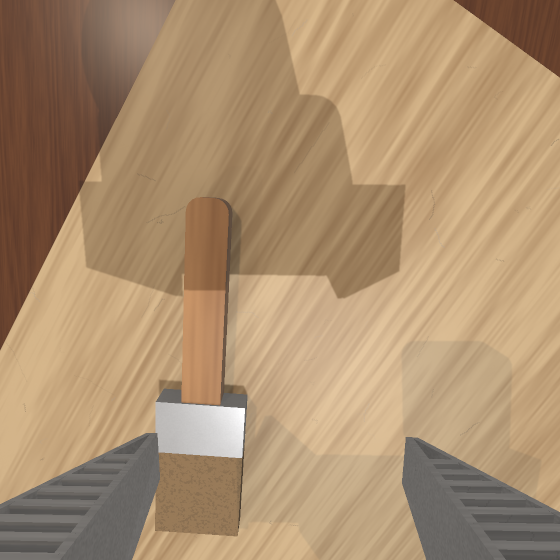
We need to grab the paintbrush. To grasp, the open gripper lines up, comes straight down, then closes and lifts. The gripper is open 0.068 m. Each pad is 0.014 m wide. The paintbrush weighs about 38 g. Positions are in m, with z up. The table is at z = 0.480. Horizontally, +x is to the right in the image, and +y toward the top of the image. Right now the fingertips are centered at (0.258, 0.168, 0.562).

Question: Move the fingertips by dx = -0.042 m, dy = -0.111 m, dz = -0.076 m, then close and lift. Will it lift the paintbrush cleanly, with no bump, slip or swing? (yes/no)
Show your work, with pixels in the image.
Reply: Open fingertips: (136, 551) and (266, 553)
Their height above the table: 0.006 m
Way in: clear.
Between the pads: nothing. They close 0.009 m to the side of it.
Answer: no

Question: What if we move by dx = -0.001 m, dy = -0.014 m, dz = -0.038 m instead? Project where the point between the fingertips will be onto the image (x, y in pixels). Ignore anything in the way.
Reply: (279, 424)

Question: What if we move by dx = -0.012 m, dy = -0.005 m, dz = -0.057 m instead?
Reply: (254, 381)

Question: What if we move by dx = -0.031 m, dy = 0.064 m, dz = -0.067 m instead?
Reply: (205, 215)

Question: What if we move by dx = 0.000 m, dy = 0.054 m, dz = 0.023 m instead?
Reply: (280, 288)
